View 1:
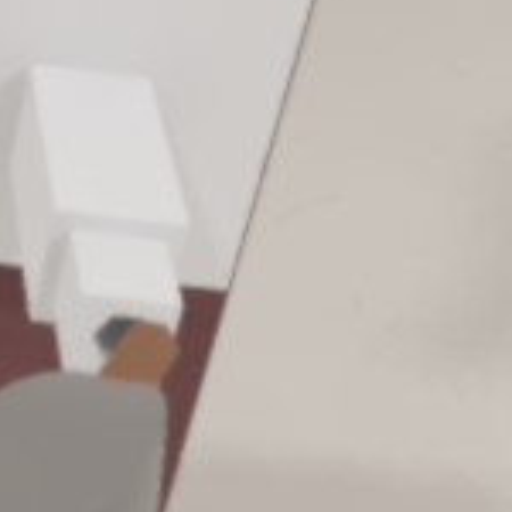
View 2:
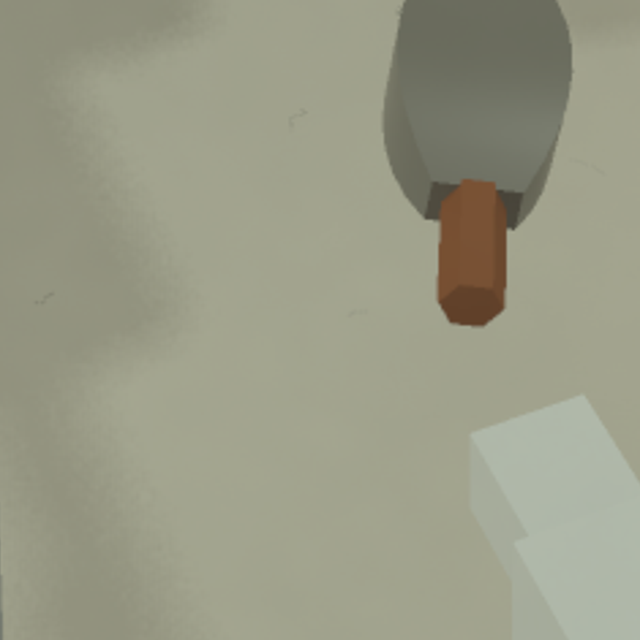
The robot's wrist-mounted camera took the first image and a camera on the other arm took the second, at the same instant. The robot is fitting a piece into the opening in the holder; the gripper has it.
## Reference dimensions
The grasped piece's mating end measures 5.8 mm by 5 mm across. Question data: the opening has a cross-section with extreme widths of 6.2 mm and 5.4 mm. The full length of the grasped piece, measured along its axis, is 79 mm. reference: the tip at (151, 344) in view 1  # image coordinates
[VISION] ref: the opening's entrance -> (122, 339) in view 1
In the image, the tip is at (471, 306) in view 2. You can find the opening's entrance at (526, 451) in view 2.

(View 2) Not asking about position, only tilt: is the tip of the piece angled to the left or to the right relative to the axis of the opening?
Left
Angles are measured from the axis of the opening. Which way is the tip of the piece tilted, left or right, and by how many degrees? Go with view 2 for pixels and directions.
Left, 23.2 degrees
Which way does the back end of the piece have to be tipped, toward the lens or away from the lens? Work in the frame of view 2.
Toward the lens
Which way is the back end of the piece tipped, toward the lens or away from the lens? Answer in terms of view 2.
Away from the lens
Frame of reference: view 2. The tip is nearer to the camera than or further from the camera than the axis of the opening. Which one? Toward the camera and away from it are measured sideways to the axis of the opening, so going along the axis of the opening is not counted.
Nearer
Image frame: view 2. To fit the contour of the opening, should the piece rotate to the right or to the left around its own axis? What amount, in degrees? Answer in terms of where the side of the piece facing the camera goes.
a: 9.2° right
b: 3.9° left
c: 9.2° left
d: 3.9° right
c
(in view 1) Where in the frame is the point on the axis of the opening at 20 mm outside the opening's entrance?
(145, 455)
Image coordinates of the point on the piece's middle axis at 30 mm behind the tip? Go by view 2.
(477, 66)
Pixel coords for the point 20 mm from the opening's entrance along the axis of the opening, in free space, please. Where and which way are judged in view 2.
(431, 290)
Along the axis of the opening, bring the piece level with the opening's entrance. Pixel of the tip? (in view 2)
(526, 398)
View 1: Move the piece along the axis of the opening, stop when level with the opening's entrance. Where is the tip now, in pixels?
(137, 283)
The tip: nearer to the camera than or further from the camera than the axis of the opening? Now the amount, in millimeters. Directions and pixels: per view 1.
Nearer, 5.9 mm
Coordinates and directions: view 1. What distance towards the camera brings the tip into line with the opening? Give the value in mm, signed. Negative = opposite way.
-5.9
